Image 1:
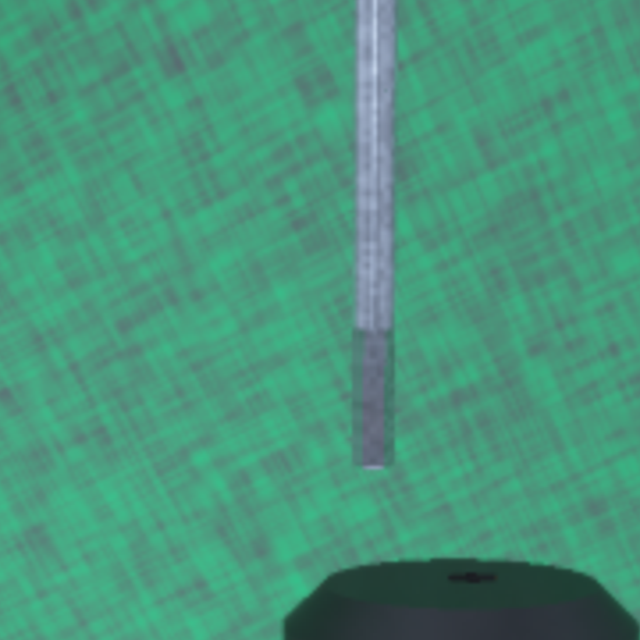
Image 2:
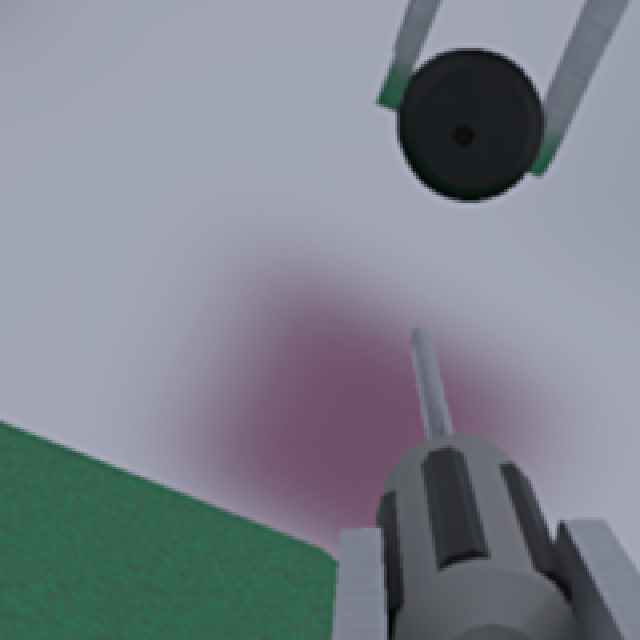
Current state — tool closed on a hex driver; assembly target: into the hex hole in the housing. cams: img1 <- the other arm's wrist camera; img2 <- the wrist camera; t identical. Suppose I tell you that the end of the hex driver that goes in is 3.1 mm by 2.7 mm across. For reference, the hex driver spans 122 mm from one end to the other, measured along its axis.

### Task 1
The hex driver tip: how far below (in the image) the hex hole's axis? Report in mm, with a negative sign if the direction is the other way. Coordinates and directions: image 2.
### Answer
28.5
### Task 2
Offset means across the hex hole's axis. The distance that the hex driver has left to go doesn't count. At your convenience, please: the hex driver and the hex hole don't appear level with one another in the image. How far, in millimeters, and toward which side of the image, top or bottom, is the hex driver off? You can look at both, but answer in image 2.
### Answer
Toward the bottom, 28.5 mm
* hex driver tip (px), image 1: [373, 466]
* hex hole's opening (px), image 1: [472, 577]
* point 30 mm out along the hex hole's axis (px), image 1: [484, 41]
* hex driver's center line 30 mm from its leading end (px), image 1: [375, 29]
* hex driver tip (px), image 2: [419, 336]
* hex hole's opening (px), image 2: [463, 135]
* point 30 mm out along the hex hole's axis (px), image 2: [480, 150]
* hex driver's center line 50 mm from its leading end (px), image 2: [436, 419]
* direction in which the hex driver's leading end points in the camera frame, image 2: [-0.02, -0.37, 0.93]
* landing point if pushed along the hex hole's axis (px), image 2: [418, 332]
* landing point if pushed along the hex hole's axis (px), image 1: [373, 508]
